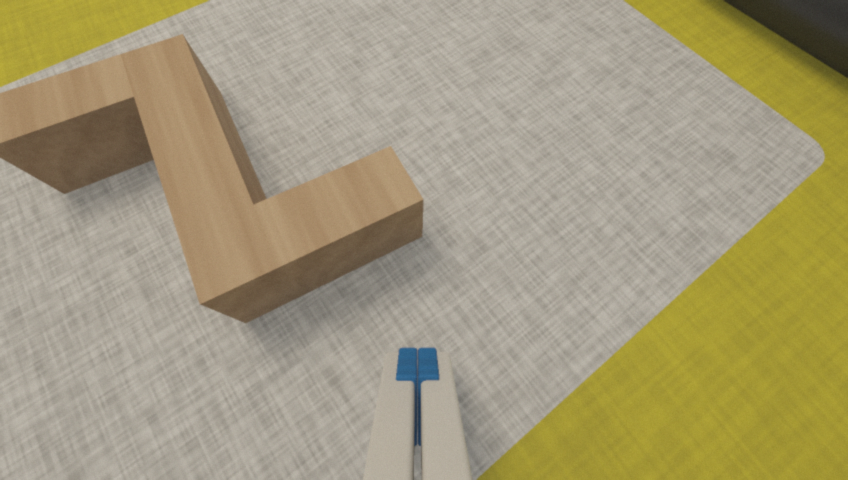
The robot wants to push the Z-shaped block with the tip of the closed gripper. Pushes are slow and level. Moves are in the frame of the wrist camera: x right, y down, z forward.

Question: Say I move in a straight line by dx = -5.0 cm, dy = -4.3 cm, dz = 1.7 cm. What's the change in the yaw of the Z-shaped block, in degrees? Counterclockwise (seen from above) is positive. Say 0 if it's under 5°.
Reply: 0
